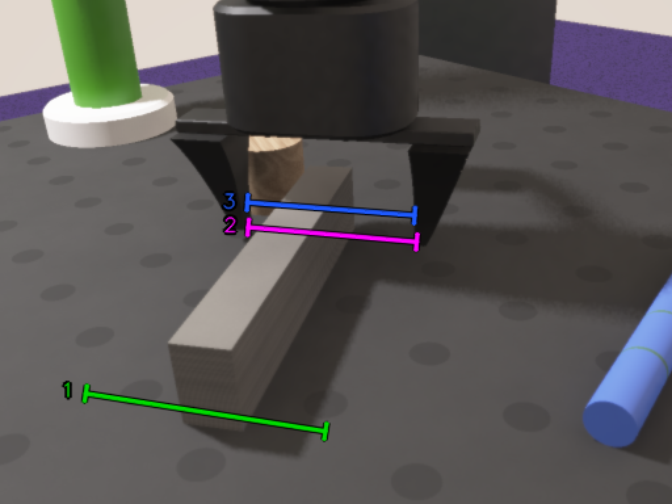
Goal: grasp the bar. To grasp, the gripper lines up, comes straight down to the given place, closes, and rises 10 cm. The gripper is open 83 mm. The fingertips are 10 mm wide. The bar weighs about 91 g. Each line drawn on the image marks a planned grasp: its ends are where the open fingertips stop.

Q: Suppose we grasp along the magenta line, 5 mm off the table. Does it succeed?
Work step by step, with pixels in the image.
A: Open fingertips: [248, 227] and [416, 241]
Way in: clear.
The fingers overlap it by 26 mm from their tips.
Width at the pads: 20 mm
Once gripped, the pads press on it head-on.
Weight: about 91 g
Center of mass: [282, 272], 58 mm horizontally from the middle of where it's gripped
The pads can hold that.
Answer: Yes.
